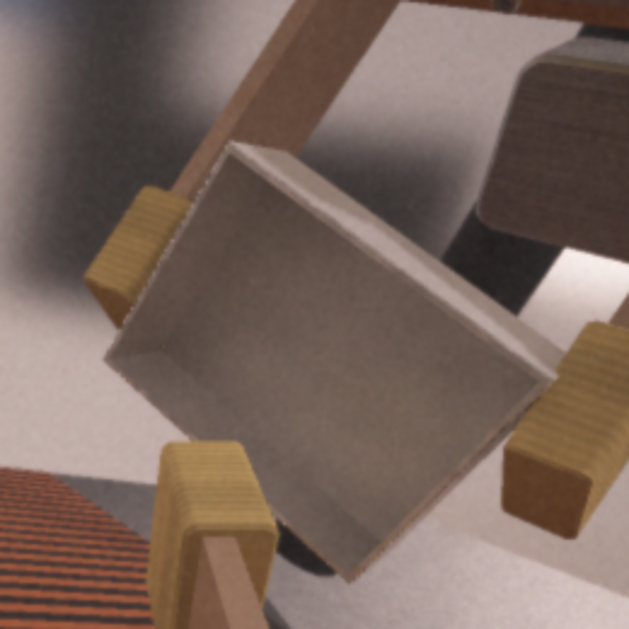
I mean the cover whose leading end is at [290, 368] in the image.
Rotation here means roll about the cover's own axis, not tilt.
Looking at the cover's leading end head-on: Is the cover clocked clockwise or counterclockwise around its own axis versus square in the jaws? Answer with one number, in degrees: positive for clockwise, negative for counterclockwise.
18

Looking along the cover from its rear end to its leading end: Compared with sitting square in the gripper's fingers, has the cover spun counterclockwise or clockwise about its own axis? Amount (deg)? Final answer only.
18 deg counterclockwise

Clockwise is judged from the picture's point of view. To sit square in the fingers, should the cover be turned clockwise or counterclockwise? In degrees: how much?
18 deg counterclockwise
